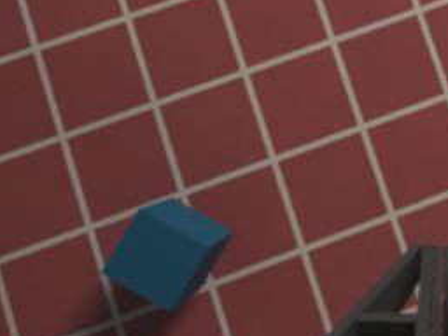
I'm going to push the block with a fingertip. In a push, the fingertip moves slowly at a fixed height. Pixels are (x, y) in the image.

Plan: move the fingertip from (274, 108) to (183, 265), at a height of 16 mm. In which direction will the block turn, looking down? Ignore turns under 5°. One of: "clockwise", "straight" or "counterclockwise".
clockwise
